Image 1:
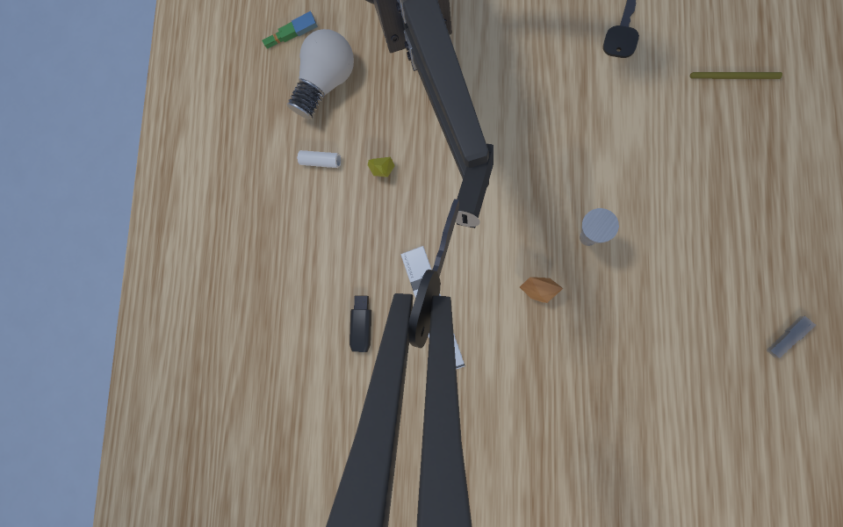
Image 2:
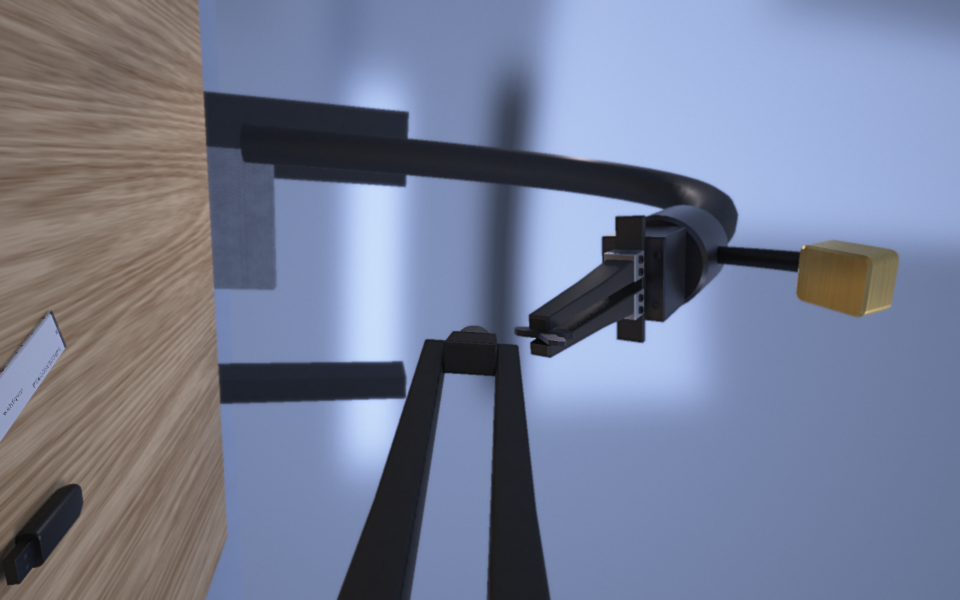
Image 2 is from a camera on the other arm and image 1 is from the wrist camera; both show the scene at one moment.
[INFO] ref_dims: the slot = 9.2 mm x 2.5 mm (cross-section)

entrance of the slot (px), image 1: [464, 219]
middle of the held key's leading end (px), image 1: [456, 200]
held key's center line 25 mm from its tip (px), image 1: [439, 258]
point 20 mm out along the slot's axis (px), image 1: [453, 256]
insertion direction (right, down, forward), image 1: [0.29, -0.90, 0.33]
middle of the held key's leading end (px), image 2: [560, 343]
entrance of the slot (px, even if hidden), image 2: [473, 344]
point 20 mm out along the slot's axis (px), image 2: [475, 339]
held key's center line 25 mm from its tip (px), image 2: [550, 337]
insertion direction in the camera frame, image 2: [-0.02, 0.03, -1.00]
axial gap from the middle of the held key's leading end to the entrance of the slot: 9.9 mm
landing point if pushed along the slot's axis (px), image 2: [564, 346]
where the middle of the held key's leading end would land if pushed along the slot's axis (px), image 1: [463, 179]
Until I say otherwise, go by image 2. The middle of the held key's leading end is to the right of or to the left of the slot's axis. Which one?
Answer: right
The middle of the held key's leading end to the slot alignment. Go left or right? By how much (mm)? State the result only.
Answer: 34.1 mm left
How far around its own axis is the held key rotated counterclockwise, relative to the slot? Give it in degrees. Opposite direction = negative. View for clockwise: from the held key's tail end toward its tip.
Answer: -0.4
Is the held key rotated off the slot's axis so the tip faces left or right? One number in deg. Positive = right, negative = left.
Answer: +2.9
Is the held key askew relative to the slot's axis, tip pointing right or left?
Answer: right
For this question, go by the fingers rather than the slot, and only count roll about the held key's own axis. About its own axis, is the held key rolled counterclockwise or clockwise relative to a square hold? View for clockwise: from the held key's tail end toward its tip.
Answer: counterclockwise
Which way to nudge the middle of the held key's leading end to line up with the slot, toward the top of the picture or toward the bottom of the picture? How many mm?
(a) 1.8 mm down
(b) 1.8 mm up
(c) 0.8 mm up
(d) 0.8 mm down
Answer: c
